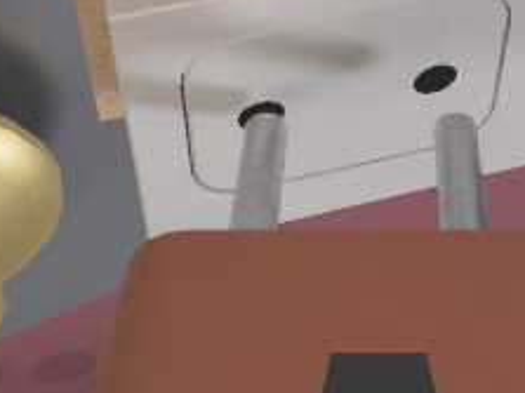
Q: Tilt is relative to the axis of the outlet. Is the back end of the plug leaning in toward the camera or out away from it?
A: toward
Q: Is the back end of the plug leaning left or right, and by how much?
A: Left, 12.1°
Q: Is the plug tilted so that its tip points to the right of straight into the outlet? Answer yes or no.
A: yes
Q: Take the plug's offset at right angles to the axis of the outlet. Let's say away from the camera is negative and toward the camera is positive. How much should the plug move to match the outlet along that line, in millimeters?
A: -2 mm
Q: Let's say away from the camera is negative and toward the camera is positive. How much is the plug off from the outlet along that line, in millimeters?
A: +2 mm
